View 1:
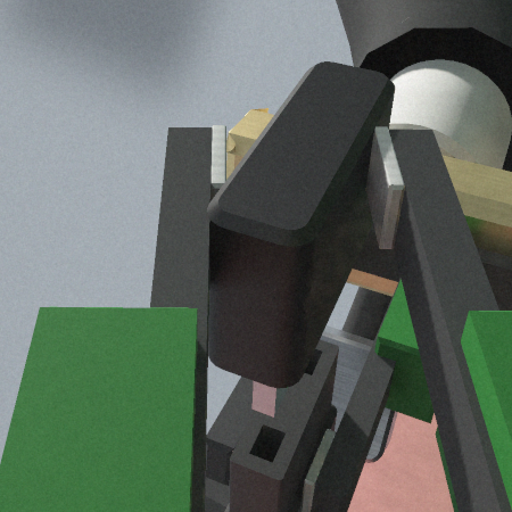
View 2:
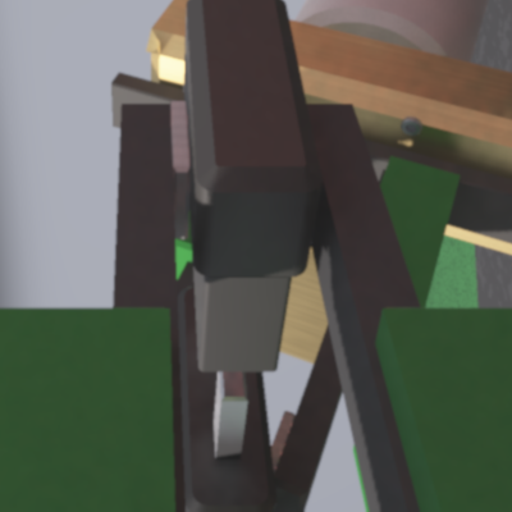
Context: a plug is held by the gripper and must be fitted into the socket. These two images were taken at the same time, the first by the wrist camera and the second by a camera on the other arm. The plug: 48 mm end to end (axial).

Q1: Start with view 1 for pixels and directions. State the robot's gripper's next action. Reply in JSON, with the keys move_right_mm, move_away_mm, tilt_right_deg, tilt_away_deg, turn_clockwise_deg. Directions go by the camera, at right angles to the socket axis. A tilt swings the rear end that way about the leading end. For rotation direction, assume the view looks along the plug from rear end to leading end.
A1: {"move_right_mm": 0.0, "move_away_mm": 3.9, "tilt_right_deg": 0, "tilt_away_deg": 0, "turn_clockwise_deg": 0}
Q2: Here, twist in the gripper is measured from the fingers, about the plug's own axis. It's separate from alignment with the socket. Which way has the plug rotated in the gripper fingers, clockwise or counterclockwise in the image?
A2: Clockwise
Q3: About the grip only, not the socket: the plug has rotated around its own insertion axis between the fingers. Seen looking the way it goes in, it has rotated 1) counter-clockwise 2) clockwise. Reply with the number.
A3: 2
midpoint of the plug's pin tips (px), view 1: (292, 355)
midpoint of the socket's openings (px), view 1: (288, 399)
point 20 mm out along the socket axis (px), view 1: (294, 329)
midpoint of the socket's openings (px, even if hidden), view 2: (229, 269)
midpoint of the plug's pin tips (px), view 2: (228, 321)
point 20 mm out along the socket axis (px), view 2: (221, 350)
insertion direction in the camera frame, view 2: [0.00, -0.76, -0.66]
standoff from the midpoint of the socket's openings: 17.5 mm
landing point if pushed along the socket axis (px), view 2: (235, 249)
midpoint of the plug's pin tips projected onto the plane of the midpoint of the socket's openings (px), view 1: (286, 415)
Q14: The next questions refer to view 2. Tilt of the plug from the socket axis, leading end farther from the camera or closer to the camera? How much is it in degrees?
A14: 0 degrees
